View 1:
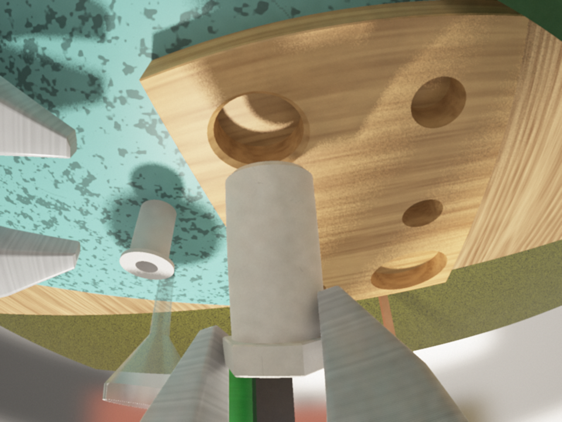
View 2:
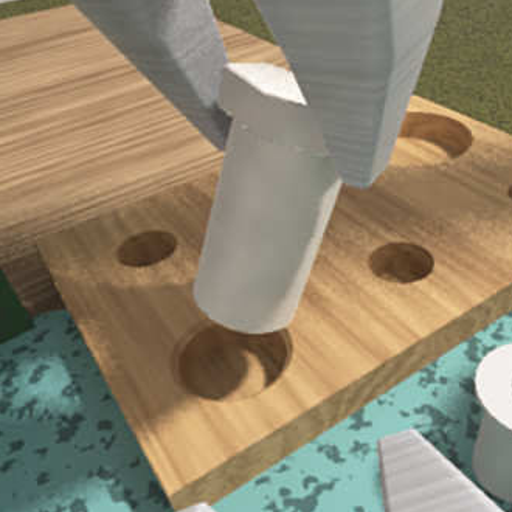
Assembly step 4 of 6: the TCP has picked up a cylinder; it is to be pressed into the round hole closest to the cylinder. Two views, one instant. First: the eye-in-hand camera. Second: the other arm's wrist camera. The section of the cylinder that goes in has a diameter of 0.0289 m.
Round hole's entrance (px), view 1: [258, 135]
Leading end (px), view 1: [268, 176]
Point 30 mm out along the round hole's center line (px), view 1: [258, 201]
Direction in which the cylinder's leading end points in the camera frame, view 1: [-0.07, -0.97, 0.25]
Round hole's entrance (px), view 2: [231, 352]
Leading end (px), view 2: [243, 305]
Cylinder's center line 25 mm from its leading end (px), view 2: [266, 227]
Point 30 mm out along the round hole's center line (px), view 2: [211, 273]
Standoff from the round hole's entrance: 13 mm
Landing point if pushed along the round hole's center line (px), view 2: [250, 338]
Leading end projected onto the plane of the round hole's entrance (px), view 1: [268, 149]
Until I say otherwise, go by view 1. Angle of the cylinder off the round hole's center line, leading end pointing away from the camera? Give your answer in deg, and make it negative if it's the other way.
-24
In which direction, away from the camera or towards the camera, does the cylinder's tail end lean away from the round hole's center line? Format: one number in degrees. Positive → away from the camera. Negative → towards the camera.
24
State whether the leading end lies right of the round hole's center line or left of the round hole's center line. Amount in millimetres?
3 mm right
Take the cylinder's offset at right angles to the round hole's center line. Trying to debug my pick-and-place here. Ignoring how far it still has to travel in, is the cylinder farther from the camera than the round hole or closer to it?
Farther
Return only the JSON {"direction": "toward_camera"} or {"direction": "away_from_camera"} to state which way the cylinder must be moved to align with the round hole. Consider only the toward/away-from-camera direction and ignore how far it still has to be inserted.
{"direction": "toward_camera"}
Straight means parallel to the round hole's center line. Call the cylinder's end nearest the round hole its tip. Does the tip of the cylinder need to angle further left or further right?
Further right
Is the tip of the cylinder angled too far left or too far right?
Too far left
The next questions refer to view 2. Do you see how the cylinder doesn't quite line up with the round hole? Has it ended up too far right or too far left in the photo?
It's ended up too far right.
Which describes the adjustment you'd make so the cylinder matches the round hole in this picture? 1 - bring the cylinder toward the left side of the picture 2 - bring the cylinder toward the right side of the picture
1
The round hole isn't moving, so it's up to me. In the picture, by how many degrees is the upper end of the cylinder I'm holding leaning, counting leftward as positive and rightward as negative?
-24°
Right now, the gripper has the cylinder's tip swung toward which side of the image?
Left
